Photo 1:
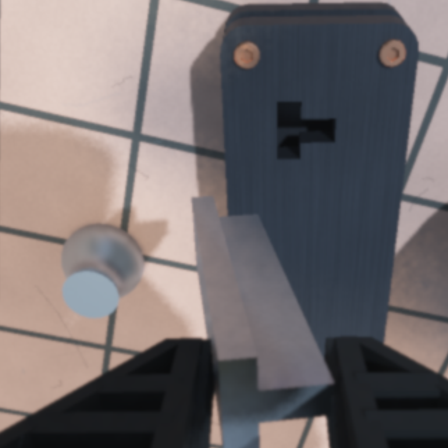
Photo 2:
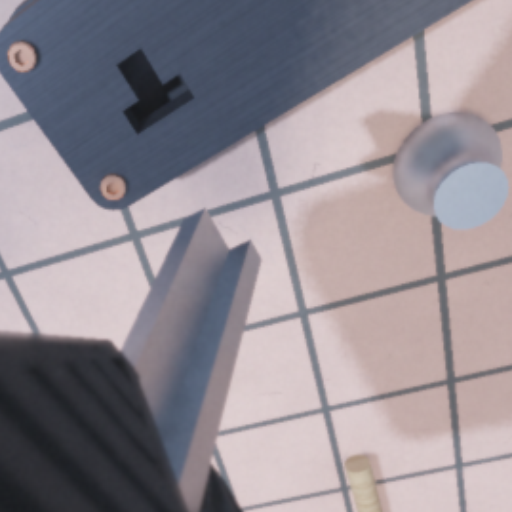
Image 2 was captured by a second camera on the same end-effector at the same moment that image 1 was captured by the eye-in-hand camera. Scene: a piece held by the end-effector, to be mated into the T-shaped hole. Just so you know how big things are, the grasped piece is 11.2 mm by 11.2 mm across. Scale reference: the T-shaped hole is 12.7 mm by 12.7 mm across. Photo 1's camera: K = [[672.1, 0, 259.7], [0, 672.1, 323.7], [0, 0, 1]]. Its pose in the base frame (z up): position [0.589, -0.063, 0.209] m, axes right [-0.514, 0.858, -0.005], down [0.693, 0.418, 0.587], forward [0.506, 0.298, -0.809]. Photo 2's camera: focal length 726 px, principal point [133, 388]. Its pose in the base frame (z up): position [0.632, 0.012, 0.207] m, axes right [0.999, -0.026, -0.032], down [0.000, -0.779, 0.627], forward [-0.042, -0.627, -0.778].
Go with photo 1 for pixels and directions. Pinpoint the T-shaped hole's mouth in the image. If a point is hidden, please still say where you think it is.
[306, 131]
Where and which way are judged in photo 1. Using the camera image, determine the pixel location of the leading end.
[225, 227]
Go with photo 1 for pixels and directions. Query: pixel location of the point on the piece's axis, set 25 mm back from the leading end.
[242, 282]
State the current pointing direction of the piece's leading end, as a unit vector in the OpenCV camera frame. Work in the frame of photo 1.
[-0.14, -0.44, 0.89]
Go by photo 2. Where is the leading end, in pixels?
[212, 243]
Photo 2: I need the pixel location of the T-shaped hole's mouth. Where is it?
[147, 87]
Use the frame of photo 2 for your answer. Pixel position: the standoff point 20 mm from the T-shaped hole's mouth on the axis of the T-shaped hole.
[145, 124]
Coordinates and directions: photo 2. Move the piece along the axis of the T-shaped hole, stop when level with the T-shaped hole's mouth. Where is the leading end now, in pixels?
[202, 150]
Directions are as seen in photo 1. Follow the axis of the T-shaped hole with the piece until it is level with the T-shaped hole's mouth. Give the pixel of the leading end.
[234, 143]
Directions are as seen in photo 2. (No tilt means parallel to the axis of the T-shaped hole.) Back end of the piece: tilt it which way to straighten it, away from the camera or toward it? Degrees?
Away from the camera, 3°
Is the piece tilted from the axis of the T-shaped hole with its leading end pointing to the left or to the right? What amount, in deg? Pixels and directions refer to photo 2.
Right, 12°
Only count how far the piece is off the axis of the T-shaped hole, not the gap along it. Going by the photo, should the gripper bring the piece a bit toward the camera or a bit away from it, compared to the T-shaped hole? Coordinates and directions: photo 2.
A bit toward the camera, 12 mm.
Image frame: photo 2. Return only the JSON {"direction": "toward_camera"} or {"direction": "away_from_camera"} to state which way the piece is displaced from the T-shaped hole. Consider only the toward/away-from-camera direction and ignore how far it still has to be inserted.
{"direction": "away_from_camera"}
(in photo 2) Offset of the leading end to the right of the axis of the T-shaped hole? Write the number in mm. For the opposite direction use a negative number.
10
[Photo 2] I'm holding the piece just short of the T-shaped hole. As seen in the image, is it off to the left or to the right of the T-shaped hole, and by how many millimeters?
To the right, 10 mm
